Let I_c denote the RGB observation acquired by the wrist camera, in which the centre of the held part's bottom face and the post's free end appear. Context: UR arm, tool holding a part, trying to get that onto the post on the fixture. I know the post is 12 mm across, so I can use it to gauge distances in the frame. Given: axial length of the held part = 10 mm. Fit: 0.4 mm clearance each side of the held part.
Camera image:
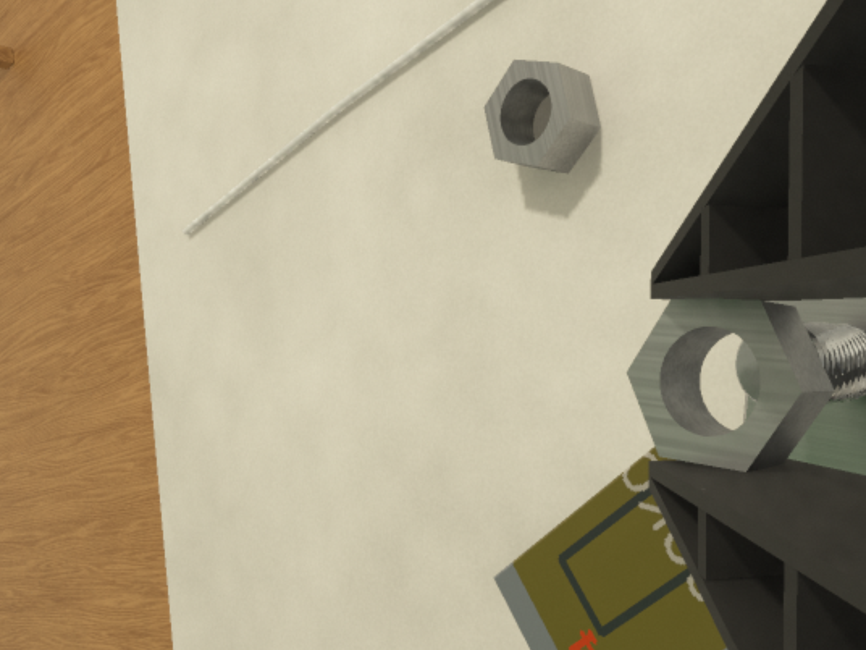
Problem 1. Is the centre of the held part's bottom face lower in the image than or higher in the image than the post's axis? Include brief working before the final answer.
Leading end at (746, 381), post at (774, 365)
Gap along the axis ≈ 9.4 mm
Pushed straight on, it lands at (778, 379)
Its miss has a component of 14.9 px toward the bottom of the picture
Scale that way ≈ 7.56 px/mm
Offset = 14.9 / 7.56 = 2.0 mm
=> Lower
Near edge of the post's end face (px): (816, 362)
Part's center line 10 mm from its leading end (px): (708, 381)
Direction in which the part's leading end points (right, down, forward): [0.65, 0.04, 0.76]
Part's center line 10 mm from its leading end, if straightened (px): (707, 384)
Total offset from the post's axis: 2.0 mm
